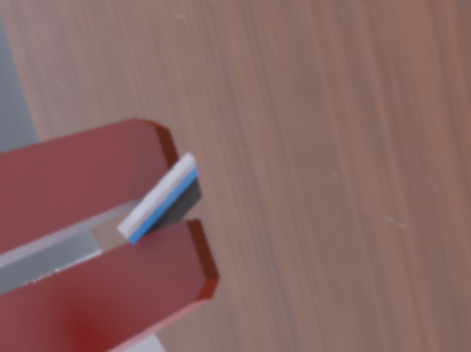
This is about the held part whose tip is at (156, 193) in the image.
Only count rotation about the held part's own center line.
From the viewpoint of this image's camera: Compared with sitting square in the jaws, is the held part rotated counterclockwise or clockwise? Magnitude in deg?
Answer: 26.7 degrees counterclockwise

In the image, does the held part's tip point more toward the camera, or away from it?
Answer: Toward

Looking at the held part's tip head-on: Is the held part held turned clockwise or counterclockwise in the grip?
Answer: Counterclockwise
